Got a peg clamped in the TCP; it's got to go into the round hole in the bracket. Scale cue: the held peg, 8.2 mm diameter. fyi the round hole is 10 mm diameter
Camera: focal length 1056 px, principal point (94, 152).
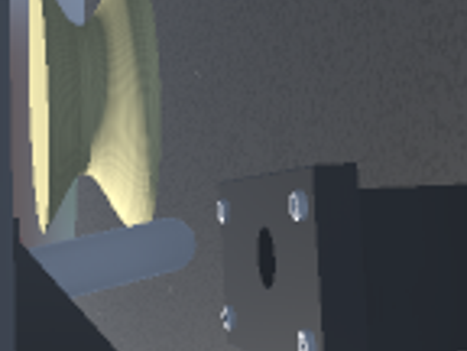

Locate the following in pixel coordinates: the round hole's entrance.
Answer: (266, 257)
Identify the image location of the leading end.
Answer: (188, 239)
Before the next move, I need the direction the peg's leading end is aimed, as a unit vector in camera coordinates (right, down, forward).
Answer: [0.80, -0.13, 0.58]
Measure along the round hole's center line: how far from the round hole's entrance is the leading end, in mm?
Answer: 14 mm
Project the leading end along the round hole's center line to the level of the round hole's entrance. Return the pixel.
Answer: (273, 235)
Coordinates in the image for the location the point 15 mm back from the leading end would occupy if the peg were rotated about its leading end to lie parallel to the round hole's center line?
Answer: (91, 244)
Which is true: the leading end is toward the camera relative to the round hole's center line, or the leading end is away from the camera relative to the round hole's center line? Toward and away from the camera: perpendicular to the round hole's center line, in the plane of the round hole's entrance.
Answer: toward
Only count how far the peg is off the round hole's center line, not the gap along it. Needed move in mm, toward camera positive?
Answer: -5 mm
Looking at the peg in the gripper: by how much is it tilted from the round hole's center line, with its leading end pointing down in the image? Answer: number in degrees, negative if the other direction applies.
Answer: -9
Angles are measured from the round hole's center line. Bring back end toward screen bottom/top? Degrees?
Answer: Toward screen top, 9°
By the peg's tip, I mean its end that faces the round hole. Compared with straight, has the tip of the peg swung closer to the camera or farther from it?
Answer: farther
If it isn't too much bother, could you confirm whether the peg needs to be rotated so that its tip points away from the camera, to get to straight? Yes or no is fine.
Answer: No
